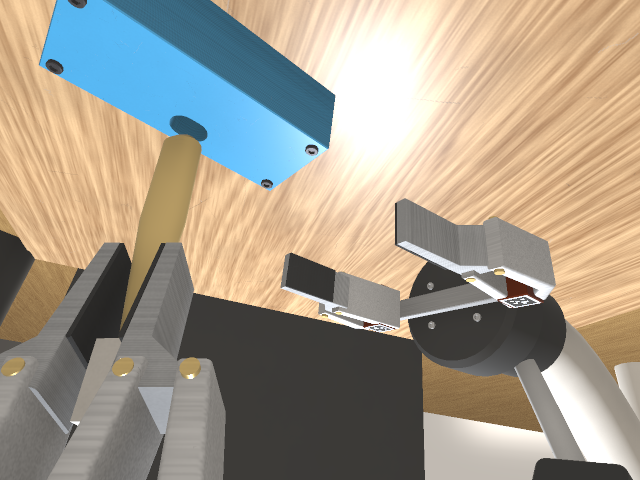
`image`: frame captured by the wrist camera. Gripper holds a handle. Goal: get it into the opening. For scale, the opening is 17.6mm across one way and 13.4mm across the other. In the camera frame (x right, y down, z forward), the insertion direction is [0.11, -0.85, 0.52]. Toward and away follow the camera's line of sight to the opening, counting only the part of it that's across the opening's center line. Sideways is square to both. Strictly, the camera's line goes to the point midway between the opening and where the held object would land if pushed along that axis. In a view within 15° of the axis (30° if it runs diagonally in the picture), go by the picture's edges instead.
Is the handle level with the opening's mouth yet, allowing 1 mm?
no
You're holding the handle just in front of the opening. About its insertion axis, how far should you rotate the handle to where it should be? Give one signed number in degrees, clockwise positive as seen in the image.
+40°
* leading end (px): [184, 140]
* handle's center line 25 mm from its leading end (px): [173, 182]
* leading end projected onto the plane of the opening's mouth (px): [190, 124]
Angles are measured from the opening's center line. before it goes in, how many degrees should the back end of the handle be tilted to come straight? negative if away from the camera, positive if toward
-9°
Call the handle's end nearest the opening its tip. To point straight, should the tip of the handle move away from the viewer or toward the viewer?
toward
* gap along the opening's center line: 9.8 mm
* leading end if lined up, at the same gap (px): [182, 144]
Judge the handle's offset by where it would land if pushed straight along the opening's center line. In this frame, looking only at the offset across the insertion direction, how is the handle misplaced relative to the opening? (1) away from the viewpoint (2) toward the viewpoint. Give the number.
2
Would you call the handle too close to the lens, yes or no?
Yes
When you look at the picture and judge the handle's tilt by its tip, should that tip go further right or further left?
The tip should go further right.
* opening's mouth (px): [188, 128]
